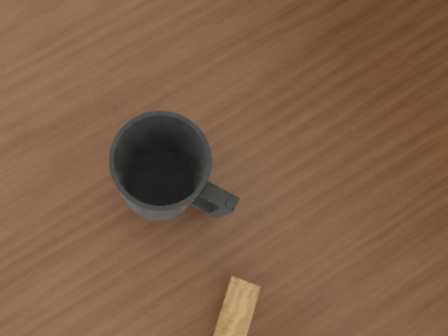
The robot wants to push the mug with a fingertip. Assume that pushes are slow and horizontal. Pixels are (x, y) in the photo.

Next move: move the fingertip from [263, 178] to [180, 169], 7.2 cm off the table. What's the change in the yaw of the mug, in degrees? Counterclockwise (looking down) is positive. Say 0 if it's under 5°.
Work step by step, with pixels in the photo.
In the photo, it goes mostly left.
The center of mass is at [165, 178]. Projected to the push's height, it's at [166, 171].
The push's line passes through the center of mass.
Pushing left, through the center of mass, slides it with almost no turn.
Answer: 0
